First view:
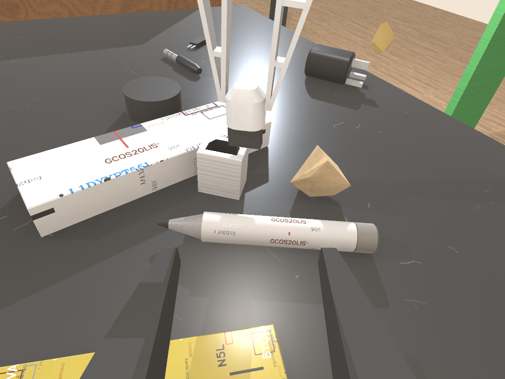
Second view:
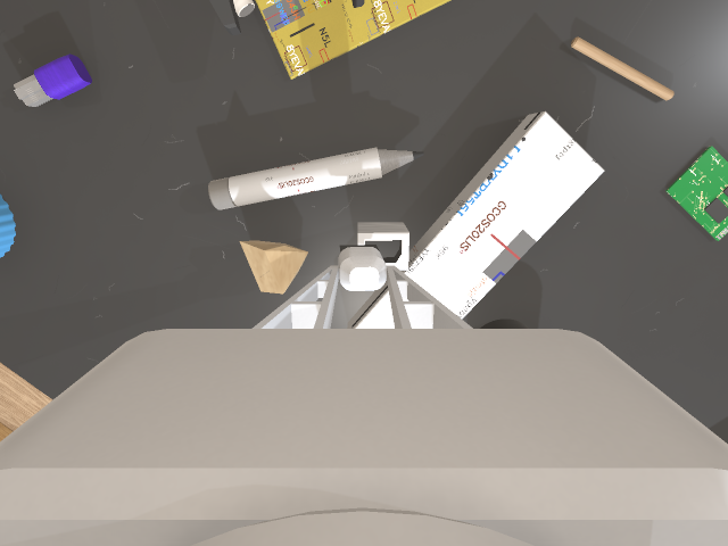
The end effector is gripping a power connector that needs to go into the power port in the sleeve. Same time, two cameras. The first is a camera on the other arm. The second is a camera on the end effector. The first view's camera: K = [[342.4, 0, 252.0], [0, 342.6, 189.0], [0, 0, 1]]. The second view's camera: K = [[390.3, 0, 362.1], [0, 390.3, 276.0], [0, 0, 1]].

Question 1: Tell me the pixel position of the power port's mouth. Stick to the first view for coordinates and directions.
(223, 146)

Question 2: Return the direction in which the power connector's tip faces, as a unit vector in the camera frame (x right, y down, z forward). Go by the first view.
[0.00, 0.77, 0.64]

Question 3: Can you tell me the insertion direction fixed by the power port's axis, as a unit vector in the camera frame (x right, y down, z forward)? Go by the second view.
[-0.01, -0.31, 0.95]

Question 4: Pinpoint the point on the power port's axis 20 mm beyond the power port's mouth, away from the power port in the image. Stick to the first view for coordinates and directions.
(224, 119)

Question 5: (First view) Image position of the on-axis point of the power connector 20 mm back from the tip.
(246, 113)

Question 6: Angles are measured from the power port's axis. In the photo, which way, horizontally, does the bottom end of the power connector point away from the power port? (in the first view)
Right

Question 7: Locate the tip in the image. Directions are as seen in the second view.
(358, 255)

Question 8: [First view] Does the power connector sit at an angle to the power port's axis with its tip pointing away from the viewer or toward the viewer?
Toward

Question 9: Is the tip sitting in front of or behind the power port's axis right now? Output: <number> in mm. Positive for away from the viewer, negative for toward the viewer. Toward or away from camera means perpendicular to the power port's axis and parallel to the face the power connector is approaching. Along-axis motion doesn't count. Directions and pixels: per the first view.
-2

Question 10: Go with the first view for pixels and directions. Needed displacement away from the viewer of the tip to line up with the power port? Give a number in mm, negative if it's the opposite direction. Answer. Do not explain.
2

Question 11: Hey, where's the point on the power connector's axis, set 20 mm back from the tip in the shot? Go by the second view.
(361, 266)

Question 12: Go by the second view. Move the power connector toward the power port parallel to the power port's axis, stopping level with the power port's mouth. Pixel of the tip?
(358, 253)

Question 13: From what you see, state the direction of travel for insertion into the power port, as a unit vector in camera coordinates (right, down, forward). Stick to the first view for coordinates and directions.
[-0.08, 0.75, 0.66]

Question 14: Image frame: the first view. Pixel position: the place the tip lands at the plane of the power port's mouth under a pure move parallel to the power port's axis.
(245, 150)

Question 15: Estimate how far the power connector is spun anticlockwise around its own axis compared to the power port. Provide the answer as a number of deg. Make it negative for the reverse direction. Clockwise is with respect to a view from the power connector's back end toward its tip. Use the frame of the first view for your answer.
0

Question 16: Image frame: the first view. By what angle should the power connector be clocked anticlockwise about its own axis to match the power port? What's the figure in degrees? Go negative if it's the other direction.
0

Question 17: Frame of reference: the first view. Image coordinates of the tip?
(246, 142)

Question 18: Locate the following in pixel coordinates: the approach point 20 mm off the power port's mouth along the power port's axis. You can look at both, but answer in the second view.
(385, 261)

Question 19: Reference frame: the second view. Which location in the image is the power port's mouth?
(383, 251)
